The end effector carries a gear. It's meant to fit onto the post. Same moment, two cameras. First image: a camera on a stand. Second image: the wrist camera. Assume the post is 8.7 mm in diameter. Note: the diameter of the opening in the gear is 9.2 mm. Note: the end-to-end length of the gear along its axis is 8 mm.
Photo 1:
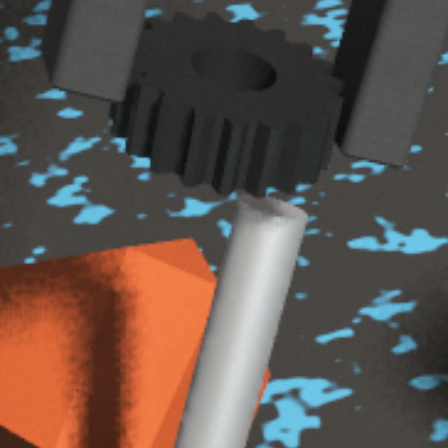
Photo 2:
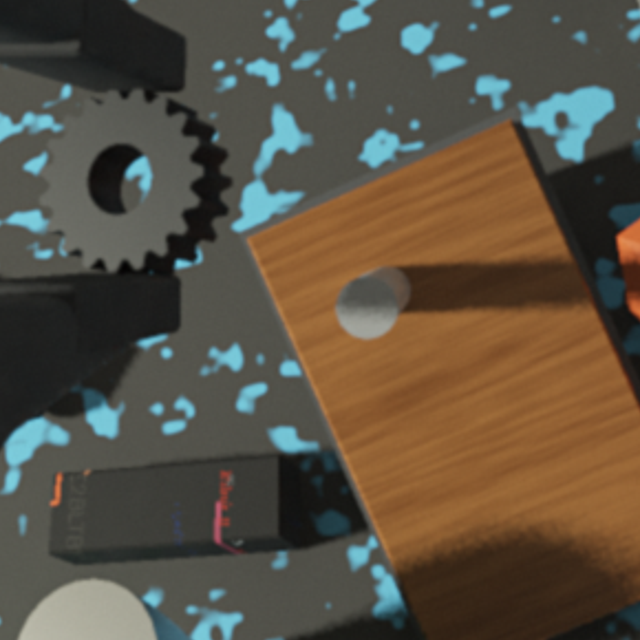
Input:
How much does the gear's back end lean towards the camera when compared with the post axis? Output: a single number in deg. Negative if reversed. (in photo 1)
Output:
18

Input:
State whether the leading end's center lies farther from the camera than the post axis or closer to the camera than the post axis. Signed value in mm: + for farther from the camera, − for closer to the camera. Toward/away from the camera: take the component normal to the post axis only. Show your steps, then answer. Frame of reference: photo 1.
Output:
Leading end at (220, 136), post at (273, 206)
Gap along the axis ≈ 13.1 mm
Pushed straight on, it lands at (190, 251)
Its miss has a component of 65.2 px closer to the camera
Scale that way ≈ 2.11 px/mm
Offset = 65.2 / 2.11 = 30.9 mm
Answer: -30.9
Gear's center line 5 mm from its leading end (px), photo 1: (228, 96)
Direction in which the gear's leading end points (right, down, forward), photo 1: [-0.26, 0.76, 0.60]
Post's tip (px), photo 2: (366, 307)
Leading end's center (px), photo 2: (151, 189)
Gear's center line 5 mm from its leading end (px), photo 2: (132, 183)
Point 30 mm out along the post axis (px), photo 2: (349, 322)
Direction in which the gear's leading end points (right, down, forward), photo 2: [0.37, 0.10, 0.92]
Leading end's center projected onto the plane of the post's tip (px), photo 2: (172, 192)

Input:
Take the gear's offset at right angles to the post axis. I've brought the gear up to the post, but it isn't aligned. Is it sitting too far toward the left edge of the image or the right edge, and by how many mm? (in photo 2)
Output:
The left edge, 27.5 mm

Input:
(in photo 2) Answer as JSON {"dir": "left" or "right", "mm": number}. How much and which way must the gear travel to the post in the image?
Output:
{"dir": "right", "mm": 27.5}
